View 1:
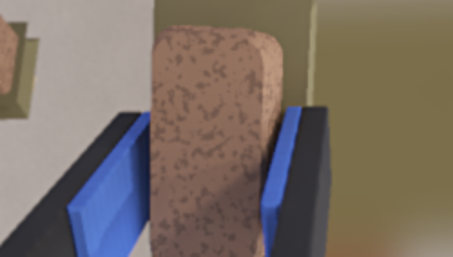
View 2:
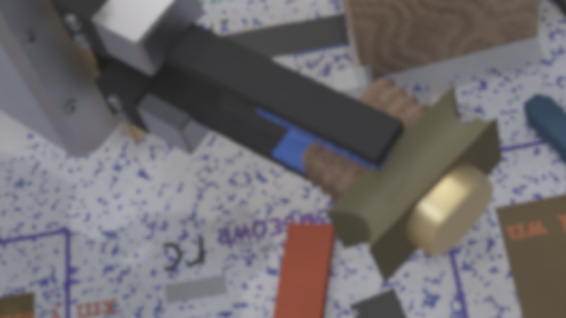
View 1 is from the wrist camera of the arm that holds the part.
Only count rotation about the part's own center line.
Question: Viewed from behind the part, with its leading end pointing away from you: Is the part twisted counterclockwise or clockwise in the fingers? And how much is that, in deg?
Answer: clockwise, 5°

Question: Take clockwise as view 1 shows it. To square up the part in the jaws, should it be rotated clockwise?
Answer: no
